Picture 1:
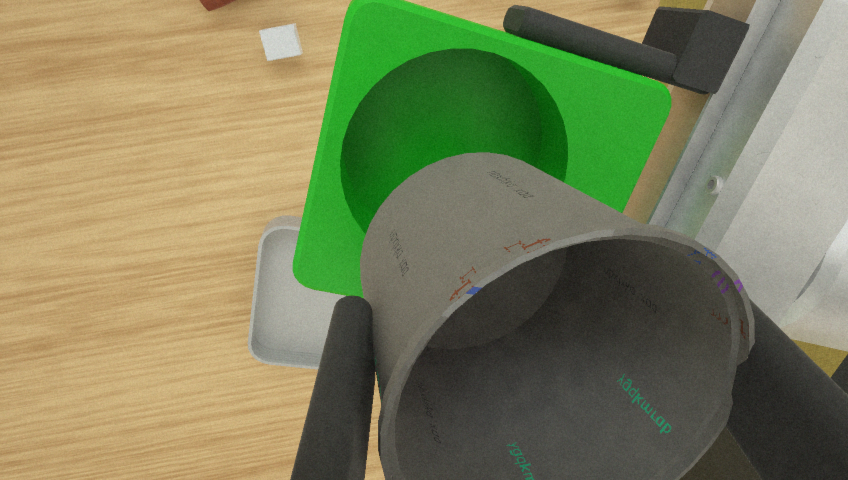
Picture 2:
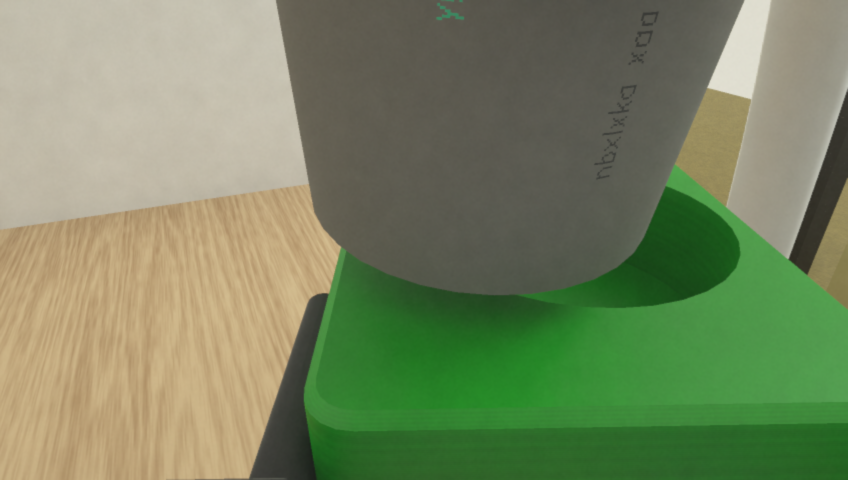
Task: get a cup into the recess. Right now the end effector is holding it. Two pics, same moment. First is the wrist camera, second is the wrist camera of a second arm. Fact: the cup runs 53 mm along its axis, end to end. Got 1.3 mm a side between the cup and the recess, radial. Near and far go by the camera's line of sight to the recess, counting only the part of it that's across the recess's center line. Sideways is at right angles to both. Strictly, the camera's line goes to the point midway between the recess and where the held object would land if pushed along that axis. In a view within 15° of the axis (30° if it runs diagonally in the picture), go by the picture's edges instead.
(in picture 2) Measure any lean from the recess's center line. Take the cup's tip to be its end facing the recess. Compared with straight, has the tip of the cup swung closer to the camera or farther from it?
farther
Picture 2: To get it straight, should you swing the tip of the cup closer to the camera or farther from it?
closer
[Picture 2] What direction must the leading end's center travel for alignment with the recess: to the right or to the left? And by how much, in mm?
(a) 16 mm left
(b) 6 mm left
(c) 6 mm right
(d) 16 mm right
d
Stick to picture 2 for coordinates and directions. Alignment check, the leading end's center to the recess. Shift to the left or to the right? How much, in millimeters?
Right, 16 mm
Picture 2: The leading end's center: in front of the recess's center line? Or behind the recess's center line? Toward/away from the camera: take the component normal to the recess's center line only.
In front
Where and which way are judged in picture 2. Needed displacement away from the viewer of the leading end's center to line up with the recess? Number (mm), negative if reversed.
11
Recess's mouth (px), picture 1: (456, 169)
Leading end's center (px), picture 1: (469, 259)
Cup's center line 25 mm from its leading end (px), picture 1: (509, 315)
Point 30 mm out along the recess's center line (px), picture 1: (482, 219)
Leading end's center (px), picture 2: (476, 186)
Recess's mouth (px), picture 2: (569, 219)
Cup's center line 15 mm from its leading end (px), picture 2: (486, 96)
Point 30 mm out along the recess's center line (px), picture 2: (591, 46)
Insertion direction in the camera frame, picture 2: [0.01, 0.88, 0.48]
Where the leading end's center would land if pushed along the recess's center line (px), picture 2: (474, 239)
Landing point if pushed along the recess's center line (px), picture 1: (462, 241)
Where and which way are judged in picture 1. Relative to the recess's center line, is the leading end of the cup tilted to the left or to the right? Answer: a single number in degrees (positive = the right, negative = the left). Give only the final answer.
-7
